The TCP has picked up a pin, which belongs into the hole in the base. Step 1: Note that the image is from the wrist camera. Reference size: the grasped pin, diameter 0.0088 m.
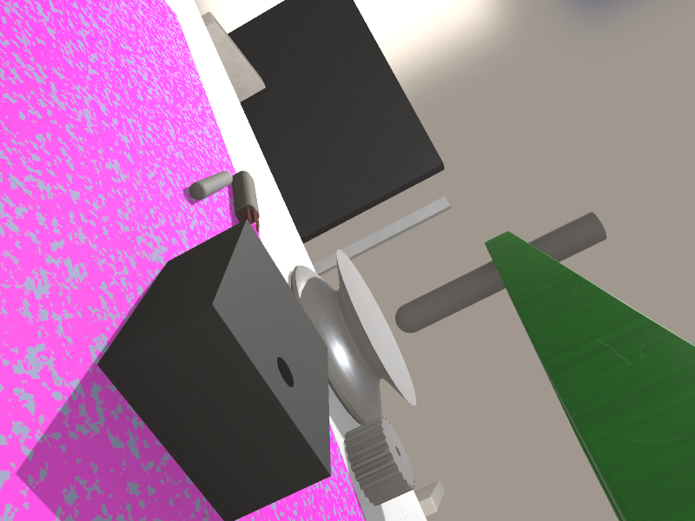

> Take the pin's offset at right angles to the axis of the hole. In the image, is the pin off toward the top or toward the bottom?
Bottom
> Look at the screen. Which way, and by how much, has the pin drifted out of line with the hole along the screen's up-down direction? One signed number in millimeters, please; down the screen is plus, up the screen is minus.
+2 mm
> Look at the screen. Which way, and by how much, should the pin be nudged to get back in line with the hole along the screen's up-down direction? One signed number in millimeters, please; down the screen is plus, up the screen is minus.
-2 mm
